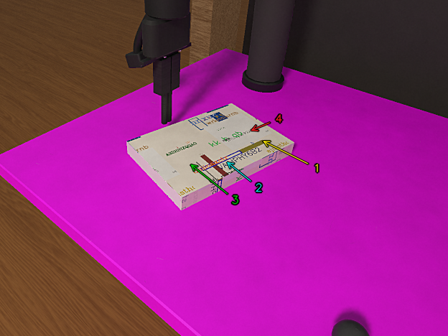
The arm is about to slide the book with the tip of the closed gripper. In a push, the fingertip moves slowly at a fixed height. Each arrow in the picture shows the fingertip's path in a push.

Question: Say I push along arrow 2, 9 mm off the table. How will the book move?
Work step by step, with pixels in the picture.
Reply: The push goes from (250, 181) to (227, 162).
In the picture, it goes mostly left.
The center of mass is at (210, 147).
The push's line passes through the center of mass.
Pushing left, through the center of mass, slides it with almost no turn.
Answer: It slides along with almost no turn.
